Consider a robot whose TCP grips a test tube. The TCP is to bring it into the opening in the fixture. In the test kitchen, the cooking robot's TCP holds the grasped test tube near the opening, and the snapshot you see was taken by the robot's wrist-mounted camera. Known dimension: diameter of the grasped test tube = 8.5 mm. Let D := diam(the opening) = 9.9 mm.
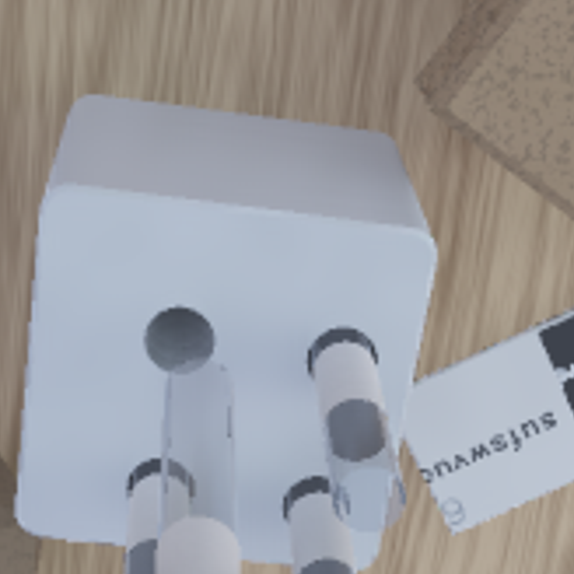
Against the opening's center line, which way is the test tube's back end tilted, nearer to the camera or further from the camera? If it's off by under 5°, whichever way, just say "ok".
ok
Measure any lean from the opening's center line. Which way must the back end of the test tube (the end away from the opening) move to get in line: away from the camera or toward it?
Toward it
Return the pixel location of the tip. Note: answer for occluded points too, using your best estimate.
(199, 387)
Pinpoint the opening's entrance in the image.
(179, 340)
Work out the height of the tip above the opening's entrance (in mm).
26
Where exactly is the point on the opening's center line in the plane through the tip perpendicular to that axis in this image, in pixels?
(176, 414)
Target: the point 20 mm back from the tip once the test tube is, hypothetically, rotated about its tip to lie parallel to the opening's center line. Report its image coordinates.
(198, 453)
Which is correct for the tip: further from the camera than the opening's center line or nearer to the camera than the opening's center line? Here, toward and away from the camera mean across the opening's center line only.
nearer
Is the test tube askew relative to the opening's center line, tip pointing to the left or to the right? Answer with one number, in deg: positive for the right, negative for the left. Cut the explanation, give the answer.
0
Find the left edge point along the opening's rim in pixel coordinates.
(144, 339)
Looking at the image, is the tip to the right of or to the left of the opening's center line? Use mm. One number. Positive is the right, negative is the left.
3
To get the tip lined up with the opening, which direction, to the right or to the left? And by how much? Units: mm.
3 mm left
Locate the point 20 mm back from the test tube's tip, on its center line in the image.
(198, 461)
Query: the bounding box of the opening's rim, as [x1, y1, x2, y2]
[144, 306, 215, 374]
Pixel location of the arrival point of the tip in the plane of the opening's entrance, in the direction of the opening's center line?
(200, 316)
